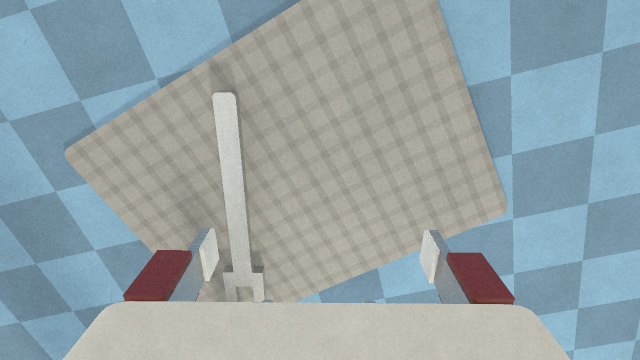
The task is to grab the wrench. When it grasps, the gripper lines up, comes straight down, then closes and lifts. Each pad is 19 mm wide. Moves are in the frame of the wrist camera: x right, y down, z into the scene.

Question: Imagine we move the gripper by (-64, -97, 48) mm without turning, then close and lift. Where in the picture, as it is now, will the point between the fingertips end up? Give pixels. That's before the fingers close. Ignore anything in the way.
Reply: (221, 80)

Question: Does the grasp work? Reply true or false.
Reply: false
